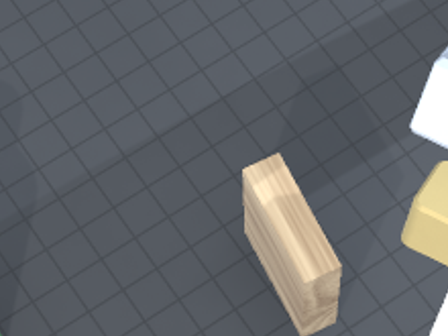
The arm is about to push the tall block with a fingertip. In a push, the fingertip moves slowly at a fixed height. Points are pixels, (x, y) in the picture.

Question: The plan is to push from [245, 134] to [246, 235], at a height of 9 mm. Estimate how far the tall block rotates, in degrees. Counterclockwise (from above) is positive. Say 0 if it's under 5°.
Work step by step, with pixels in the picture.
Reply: In the picture, it goes mostly down.
The center of mass is at [290, 247]. Projected to the push's height, it's at [290, 269].
The push's line passes left of the center of mass.
Pushing down, left of the center of mass, turns it counterclockwise.
Answer: 18
